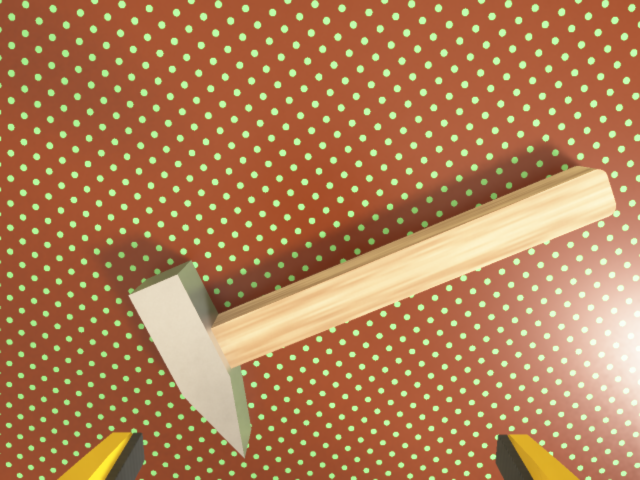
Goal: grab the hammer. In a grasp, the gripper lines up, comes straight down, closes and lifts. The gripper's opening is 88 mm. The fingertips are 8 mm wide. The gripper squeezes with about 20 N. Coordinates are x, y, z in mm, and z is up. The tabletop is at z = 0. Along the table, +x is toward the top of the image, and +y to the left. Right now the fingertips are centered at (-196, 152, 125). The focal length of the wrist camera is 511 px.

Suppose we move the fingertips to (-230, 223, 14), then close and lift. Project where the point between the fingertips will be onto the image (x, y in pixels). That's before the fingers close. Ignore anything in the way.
(171, 365)

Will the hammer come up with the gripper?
Yes.

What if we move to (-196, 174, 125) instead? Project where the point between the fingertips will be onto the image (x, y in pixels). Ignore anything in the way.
(230, 446)

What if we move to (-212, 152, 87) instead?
(320, 416)
